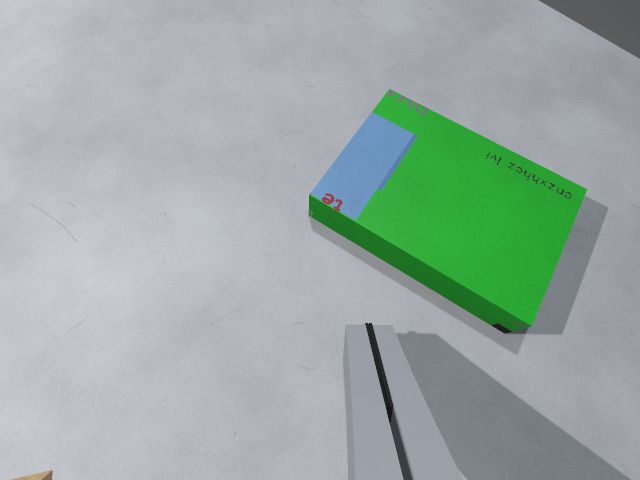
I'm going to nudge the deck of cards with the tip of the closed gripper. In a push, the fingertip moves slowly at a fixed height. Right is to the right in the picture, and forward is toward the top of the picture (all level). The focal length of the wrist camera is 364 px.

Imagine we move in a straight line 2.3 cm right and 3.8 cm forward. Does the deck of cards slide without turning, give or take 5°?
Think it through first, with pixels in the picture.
The push goes from (366, 340) to (421, 237).
In the picture, it goes mostly up.
The center of mass is at (443, 202).
The push's line passes through the center of mass.
Pushing up, through the center of mass, slides it with almost no turn.
Answer: Yes

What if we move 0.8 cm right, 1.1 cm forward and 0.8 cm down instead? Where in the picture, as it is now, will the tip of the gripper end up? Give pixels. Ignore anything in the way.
(382, 312)
